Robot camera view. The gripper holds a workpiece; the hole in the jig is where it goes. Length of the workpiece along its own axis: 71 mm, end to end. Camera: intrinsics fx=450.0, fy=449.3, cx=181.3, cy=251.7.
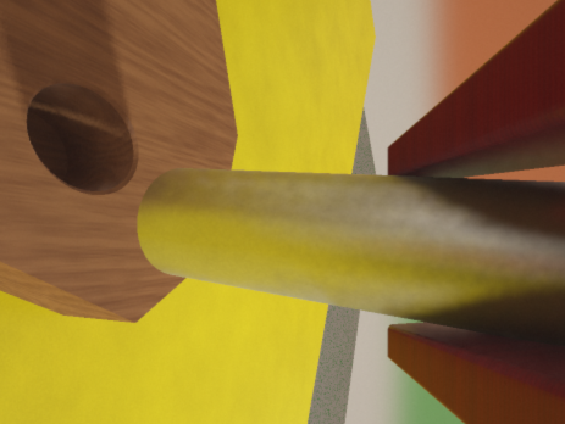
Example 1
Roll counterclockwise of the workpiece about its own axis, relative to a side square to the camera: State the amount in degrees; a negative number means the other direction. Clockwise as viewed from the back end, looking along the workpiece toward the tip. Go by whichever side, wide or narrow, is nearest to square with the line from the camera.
+0.2
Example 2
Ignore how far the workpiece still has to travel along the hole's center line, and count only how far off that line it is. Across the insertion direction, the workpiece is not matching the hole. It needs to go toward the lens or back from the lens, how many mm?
Toward the lens, 2.4 mm.
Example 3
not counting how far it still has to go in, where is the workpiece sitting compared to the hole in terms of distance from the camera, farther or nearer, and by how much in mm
farther, 2.4 mm
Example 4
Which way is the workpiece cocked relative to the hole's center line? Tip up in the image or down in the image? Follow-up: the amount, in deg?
up, 7.2 degrees
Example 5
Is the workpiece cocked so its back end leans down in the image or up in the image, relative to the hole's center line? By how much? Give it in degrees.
down, 7.2 degrees
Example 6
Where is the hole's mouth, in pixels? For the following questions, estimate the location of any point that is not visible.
(90, 138)
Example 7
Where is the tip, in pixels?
(184, 222)
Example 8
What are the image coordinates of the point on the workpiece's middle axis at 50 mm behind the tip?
(435, 250)
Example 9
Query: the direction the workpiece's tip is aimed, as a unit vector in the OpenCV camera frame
[-0.84, -0.13, 0.53]
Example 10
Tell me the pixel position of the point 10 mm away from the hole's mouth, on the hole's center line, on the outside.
(122, 133)
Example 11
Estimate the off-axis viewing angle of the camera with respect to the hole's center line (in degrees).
48.1 degrees
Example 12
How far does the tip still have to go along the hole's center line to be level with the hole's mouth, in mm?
22.6 mm
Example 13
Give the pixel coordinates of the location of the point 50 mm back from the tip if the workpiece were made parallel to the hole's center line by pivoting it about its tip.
(437, 212)
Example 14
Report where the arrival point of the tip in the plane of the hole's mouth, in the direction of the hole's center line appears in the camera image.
(109, 225)
